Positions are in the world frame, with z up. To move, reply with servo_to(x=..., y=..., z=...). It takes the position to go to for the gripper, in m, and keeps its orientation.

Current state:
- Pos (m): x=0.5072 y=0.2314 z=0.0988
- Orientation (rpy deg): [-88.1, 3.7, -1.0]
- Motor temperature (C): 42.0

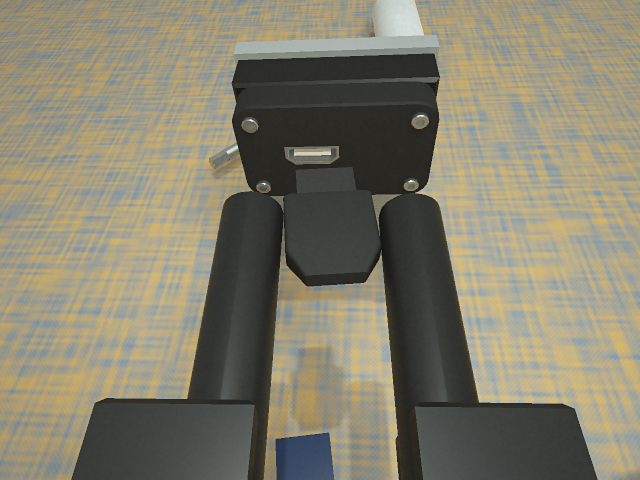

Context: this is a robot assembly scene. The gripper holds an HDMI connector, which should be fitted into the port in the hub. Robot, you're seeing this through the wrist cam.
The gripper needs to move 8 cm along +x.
servo_to(x=0.5872, y=0.2314, z=0.0988)
